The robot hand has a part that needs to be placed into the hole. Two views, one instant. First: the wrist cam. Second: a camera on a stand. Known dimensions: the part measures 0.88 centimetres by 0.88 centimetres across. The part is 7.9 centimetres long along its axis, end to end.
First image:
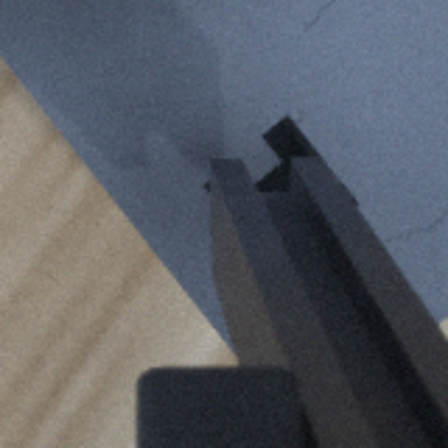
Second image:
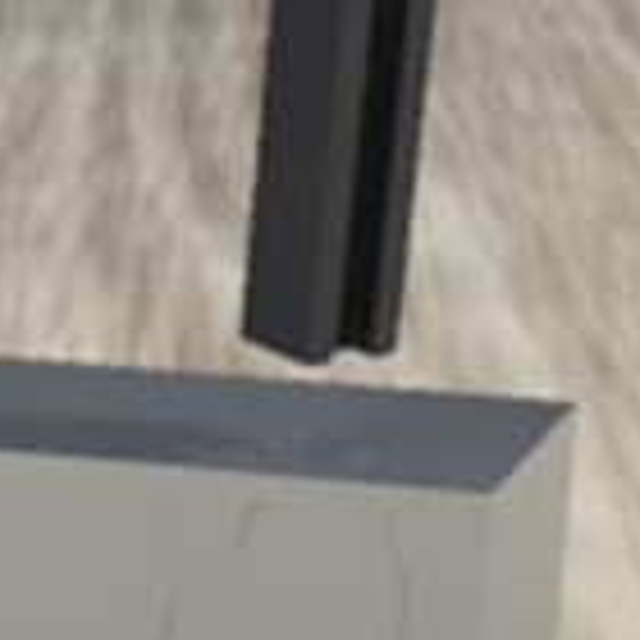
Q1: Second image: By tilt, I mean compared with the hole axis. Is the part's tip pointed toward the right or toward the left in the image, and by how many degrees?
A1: Toward the left, 2°

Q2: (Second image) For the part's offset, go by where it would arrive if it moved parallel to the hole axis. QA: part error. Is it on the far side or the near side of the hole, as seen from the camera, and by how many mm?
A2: Near side, 1.6 mm

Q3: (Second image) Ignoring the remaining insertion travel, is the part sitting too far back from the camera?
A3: No.

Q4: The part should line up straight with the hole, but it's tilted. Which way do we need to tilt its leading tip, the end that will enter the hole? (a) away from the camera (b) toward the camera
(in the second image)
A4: b

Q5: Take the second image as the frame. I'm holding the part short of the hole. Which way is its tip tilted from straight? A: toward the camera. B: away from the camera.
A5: B

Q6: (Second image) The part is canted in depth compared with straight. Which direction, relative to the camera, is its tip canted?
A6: Away from the camera

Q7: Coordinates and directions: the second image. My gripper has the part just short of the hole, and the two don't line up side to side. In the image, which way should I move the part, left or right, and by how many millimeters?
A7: Right, 1.1 mm

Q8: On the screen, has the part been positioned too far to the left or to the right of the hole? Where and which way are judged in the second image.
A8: It has been positioned too far to the left.

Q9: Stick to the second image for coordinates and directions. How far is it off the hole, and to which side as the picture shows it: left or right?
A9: 1.1 mm to the left
